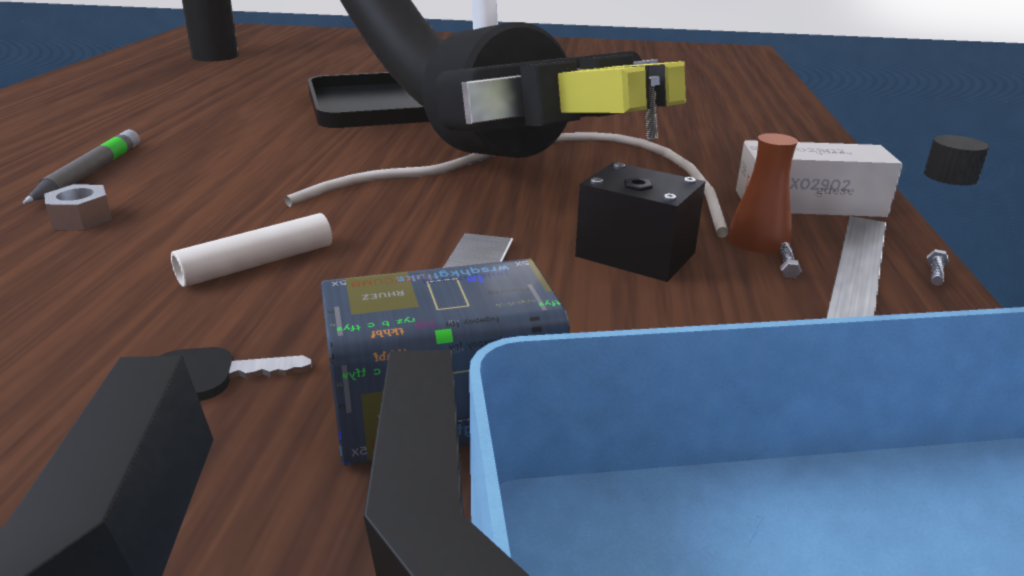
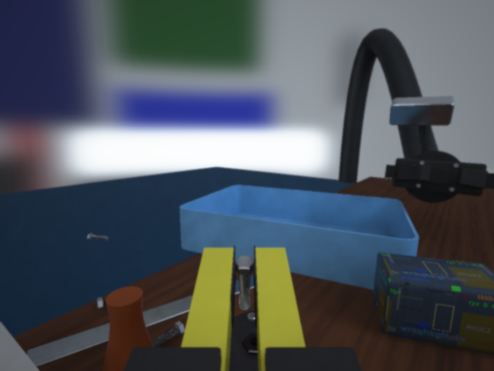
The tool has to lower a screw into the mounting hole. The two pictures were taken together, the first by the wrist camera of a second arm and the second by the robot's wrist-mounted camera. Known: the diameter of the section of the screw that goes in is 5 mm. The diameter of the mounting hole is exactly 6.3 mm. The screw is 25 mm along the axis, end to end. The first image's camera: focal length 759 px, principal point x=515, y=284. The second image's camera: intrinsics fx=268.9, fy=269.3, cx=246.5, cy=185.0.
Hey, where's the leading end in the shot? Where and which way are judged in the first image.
x=652, y=138
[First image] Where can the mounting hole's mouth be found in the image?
x=638, y=182
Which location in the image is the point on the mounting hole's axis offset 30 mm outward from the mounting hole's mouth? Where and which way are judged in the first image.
x=645, y=114
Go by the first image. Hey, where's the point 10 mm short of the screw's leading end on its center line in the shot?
x=651, y=114
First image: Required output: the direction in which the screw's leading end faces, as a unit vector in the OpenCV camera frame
[0.10, 0.95, 0.28]
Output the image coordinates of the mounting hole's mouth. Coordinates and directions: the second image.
x=256, y=341
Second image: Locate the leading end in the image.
x=244, y=305
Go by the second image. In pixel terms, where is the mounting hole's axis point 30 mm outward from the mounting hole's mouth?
x=257, y=283
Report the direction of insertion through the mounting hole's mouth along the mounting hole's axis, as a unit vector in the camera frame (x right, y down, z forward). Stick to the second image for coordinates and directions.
[0.00, 0.98, 0.19]
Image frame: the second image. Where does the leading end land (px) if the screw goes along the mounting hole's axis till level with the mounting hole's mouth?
x=244, y=342
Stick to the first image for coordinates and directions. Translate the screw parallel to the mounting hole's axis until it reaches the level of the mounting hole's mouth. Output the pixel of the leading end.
x=647, y=179
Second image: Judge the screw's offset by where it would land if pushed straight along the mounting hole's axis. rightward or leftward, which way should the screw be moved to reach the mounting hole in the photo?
rightward
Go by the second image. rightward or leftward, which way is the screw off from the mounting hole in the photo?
leftward
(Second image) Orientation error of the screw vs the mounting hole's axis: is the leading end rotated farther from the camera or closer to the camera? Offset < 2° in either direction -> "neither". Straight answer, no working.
Farther
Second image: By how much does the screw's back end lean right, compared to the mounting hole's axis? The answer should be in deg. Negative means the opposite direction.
0
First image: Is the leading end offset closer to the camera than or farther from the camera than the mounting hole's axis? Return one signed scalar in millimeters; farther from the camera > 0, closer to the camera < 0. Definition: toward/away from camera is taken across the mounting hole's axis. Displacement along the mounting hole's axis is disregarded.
+4
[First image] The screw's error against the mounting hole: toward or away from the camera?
Away
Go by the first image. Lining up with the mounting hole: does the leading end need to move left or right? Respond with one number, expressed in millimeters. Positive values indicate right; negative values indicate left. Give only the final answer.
-4
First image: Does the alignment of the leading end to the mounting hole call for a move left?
Yes
